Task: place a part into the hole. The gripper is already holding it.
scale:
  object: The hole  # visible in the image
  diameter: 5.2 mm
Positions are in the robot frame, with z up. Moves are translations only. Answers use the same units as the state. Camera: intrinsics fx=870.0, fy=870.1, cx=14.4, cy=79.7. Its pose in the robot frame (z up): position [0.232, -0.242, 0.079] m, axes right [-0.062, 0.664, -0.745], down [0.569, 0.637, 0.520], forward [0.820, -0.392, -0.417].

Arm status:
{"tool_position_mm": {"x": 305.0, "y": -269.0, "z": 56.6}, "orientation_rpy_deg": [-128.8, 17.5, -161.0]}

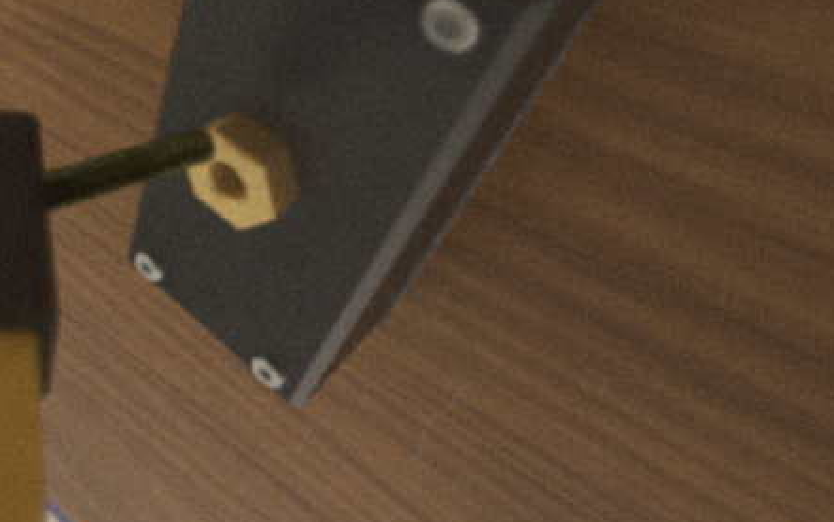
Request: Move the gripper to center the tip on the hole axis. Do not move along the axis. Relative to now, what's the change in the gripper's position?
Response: {"x": 6.2, "y": 3.3, "z": 0.5}
